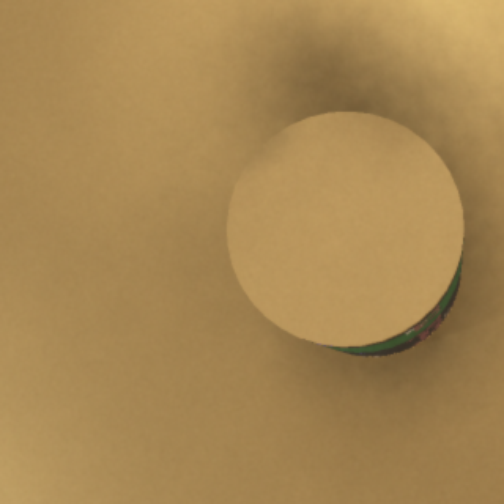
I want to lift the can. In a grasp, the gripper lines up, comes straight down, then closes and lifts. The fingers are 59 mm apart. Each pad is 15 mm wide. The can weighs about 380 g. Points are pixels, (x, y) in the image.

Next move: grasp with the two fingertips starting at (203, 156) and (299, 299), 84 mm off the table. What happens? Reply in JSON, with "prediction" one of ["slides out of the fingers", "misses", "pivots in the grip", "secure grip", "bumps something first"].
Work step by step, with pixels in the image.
Way in: a finger hits the can at (309, 284).
Answer: {"prediction": "bumps something first"}
